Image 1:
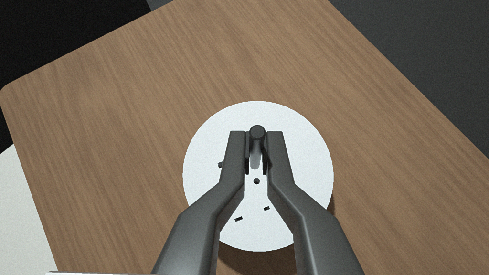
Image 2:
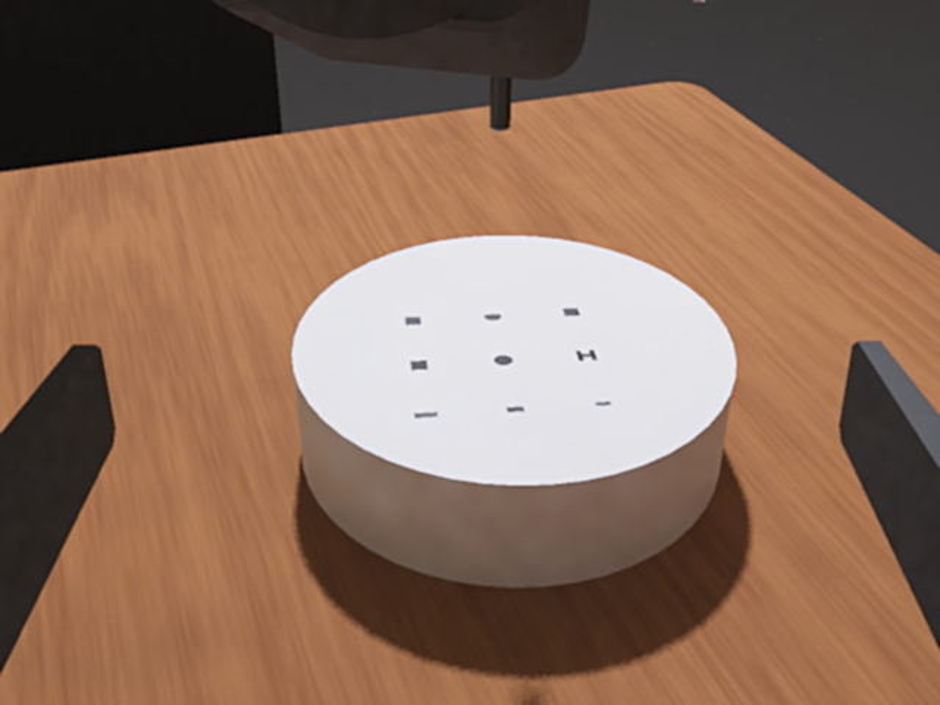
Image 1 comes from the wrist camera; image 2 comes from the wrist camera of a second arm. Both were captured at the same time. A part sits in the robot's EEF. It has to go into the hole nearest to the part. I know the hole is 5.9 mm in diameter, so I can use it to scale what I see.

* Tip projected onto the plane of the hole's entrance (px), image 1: [253, 180]
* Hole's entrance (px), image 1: [256, 181]
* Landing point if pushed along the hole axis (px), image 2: [494, 358]
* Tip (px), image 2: [499, 128]
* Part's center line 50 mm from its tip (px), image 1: [256, 139]
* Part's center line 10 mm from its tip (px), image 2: [500, 91]
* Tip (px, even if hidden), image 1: [254, 165]

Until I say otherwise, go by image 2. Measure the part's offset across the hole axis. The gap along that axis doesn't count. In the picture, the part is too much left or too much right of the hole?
Too much left

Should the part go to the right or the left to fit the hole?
It should go to the right.
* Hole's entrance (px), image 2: [503, 360]
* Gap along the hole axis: 73 mm
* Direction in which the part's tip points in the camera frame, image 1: [0.03, 0.30, 0.95]
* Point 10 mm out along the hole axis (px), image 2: [504, 331]

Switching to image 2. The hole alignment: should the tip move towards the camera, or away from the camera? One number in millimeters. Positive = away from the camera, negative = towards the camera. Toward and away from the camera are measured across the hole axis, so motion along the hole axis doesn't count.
-1
